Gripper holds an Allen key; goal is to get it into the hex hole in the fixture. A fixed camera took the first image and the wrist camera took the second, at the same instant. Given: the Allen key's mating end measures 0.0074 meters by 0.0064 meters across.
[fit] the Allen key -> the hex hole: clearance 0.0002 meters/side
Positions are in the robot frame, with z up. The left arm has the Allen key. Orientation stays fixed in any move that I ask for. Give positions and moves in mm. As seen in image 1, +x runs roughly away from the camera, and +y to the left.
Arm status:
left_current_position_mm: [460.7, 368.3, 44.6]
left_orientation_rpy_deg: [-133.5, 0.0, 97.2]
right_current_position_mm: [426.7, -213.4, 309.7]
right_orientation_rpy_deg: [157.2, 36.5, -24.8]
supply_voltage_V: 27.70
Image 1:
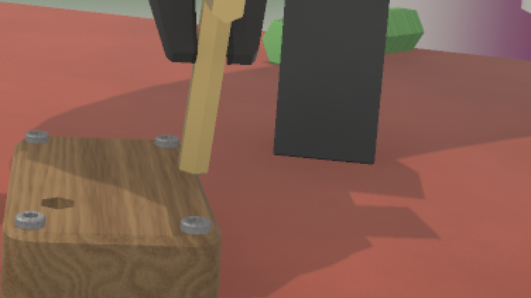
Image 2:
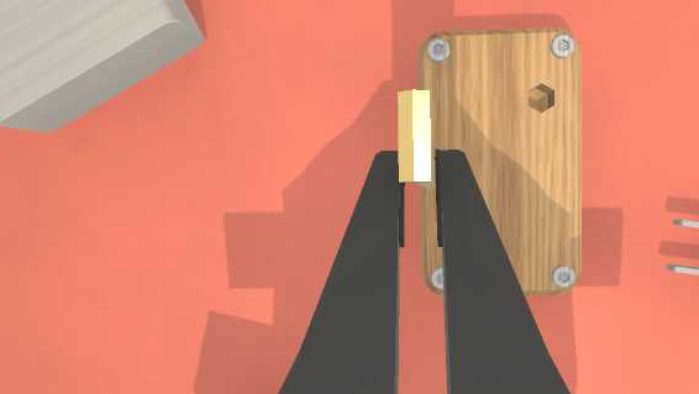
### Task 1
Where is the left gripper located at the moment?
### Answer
[460.7, 368.3, 44.6]
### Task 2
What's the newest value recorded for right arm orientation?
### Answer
[157.2, 36.5, -24.8]
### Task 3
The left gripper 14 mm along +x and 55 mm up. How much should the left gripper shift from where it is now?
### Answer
[14.0, 0.0, 55.0]
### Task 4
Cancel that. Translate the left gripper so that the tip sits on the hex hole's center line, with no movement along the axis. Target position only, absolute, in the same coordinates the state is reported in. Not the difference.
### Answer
[436.8, 395.6, 44.6]
